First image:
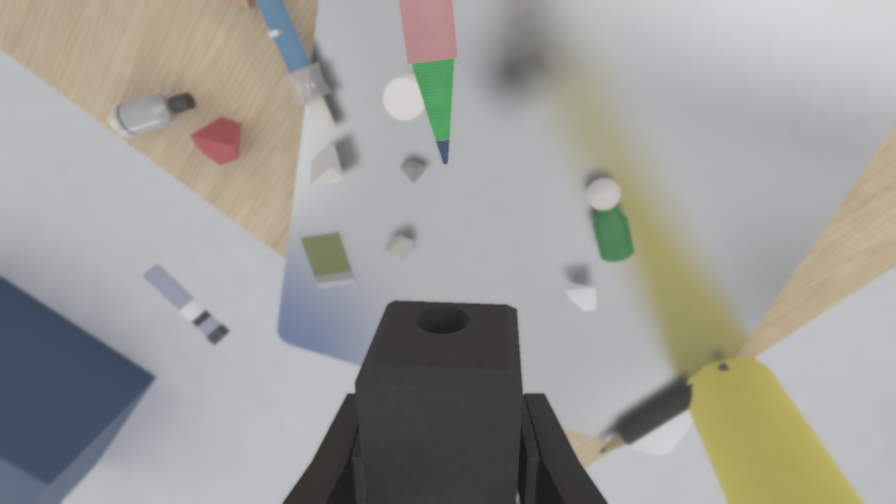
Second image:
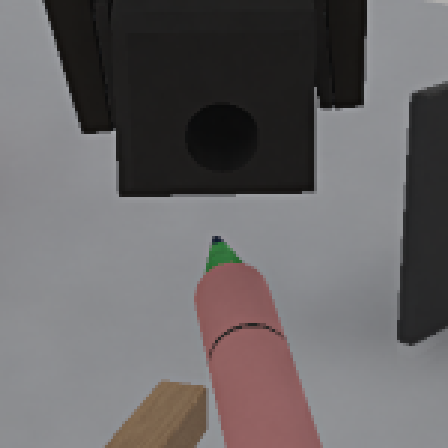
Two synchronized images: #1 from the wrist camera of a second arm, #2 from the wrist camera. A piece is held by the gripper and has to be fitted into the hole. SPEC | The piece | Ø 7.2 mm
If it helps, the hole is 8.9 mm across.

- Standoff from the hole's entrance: 26.0 mm
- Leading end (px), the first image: (445, 164)
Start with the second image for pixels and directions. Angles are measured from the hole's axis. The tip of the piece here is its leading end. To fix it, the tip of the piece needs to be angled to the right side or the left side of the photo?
It needs to be angled to the right side.
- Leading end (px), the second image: (216, 238)
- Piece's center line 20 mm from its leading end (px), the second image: (238, 319)
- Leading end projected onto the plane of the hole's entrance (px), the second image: (218, 156)
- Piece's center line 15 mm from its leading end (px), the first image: (432, 59)
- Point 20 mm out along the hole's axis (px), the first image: (440, 206)
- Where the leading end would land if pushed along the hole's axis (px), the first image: (447, 312)
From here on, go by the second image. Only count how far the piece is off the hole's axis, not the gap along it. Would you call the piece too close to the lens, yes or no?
No
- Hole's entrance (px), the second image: (222, 137)
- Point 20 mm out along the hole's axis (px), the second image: (221, 196)
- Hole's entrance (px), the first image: (442, 319)
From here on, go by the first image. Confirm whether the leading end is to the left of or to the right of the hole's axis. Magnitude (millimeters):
0.8 mm right
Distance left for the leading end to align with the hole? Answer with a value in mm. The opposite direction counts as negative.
+0.8
